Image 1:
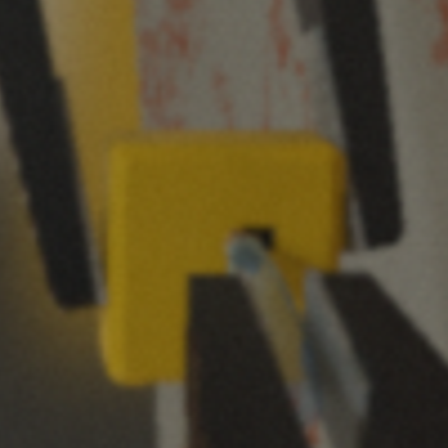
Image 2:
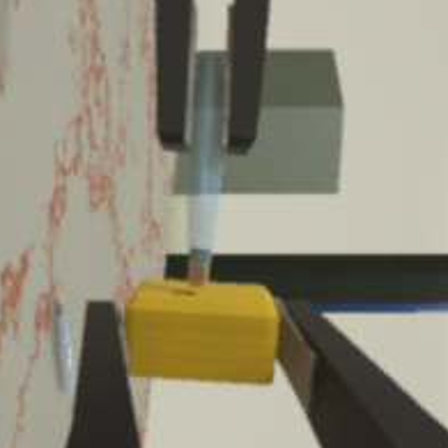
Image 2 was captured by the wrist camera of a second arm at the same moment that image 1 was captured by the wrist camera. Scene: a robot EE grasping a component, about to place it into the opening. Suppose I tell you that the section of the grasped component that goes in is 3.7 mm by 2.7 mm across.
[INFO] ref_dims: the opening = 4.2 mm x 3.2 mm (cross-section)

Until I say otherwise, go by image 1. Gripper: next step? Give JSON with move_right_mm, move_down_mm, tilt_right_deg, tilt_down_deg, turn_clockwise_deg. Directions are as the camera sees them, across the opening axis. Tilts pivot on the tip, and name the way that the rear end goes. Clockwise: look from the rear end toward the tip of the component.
{"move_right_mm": 2.7, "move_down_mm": 0.3, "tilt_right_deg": 1, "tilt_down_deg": -9, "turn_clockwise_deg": -19}
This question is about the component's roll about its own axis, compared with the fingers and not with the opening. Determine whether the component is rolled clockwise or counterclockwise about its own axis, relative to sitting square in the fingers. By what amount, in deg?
Unclear from this view: somewhere between 46.0° clockwise and 8.0° clockwise. A closer look or another angle would help.
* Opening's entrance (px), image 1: (258, 238)
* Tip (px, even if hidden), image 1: (239, 238)
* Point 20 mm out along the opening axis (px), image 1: (284, 272)
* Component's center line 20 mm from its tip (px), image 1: (261, 297)
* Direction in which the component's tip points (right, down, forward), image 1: [-0.01, -0.27, 0.96]
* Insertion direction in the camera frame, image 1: [-0.02, -0.12, 0.99]
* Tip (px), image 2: (197, 287)
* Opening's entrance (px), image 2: (184, 292)
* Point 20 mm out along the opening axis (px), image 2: (189, 199)
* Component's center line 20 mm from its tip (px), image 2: (203, 193)
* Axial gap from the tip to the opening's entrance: 1.4 mm
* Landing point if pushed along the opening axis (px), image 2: (196, 293)
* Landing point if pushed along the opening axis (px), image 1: (238, 236)
